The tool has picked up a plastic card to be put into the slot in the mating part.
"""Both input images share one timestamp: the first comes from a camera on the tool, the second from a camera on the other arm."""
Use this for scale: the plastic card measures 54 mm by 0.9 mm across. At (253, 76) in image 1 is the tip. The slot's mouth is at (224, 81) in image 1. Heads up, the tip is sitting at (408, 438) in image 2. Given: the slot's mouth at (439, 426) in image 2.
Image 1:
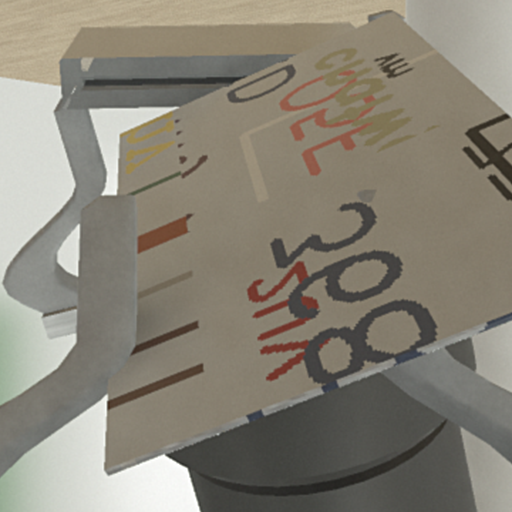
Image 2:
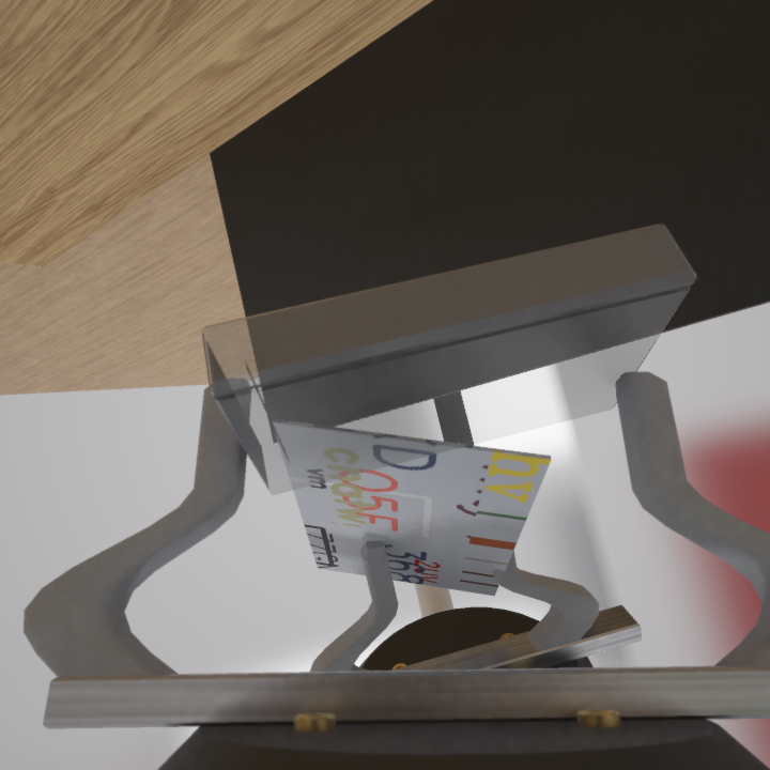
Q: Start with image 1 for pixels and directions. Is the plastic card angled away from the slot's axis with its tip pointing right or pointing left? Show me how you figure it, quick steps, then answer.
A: Tip at (253, 76)
50 mm back along its center line: (302, 197)
If it were straight, that would be at (288, 160)
The difference has a component of 16.3 px right
At about 7.8 px/mm, that's 16.3 / 7.8 = 2.1 mm
Its rear end leans asin(2.1 / 50) = 2° that way, so its tip points left
Answer: left
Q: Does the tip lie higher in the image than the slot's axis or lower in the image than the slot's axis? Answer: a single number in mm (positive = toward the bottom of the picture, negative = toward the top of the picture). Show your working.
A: Tip at (253, 76), slot at (224, 81)
Gap along the axis ≈ 8.2 mm
Pushed straight in, it lands at (250, 66)
Its miss has a component of 14.2 px toward the top of the picture
Scale that way ≈ 5.16 px/mm
Offset = 14.2 / 5.16 = 2.8 mm
Answer: -2.8
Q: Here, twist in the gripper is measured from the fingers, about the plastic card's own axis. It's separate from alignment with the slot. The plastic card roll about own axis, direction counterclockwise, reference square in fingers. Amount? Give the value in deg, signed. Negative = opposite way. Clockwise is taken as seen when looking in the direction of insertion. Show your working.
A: Across its tip, its midline runs from (127, 132) to (386, 16)
Square in the fingers, that would run from (113, 80) to (392, 71)
So it's rolled about 23° counterclockwise
Answer: 23
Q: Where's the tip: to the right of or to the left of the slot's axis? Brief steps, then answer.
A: Tip at (253, 76), slot at (224, 81)
Gap along the axis ≈ 8.2 mm
Pushed straight in, it lands at (250, 66)
Its miss has a component of 25.2 px right
Scale that way ≈ 5.21 px/mm
Offset = 25.2 / 5.21 = 4.8 mm
Answer: right
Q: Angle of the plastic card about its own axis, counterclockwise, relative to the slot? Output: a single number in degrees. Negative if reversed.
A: 24
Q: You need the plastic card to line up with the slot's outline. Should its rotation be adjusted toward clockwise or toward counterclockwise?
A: It should be adjusted toward clockwise.
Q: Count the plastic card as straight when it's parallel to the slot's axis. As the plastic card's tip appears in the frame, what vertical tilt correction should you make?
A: Tip tilted down
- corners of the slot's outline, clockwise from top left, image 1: (88, 80), (360, 75), (360, 81), (88, 87)
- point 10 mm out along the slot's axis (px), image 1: (227, 93)
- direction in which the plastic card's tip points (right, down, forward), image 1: [-0.05, -0.44, 0.90]
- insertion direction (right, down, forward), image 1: [-0.01, -0.35, 0.94]
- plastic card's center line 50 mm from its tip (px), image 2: (406, 536)
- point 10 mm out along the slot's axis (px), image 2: (436, 448)
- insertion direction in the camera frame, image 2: [-0.03, -0.48, -0.88]
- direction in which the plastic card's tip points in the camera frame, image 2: [-0.02, -0.57, -0.82]
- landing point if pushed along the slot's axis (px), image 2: (408, 420)
